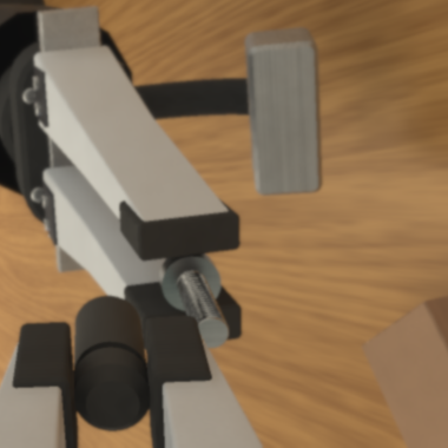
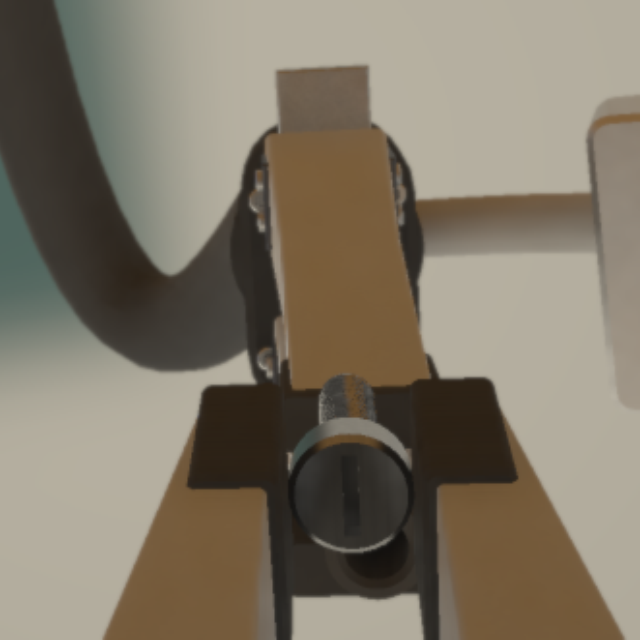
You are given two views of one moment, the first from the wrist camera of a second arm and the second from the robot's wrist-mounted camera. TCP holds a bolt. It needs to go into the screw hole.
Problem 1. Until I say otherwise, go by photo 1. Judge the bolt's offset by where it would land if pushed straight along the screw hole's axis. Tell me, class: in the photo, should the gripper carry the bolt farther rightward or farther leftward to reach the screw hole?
It should carry it farther leftward.

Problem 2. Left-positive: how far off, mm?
-17.1 mm

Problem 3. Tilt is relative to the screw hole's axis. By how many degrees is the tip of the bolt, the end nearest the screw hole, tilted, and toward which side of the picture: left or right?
3° to the right

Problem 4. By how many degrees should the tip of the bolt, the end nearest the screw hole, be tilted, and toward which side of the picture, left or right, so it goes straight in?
3° to the left

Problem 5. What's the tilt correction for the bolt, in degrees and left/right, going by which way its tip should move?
3° left

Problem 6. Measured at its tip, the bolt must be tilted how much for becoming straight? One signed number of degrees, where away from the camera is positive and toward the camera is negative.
+2°

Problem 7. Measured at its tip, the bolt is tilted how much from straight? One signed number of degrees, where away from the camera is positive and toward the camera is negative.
-2°

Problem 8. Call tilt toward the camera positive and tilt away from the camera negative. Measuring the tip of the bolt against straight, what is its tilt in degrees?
+2°

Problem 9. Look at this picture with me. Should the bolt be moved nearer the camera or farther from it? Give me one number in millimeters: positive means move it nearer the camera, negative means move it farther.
+4.6 mm
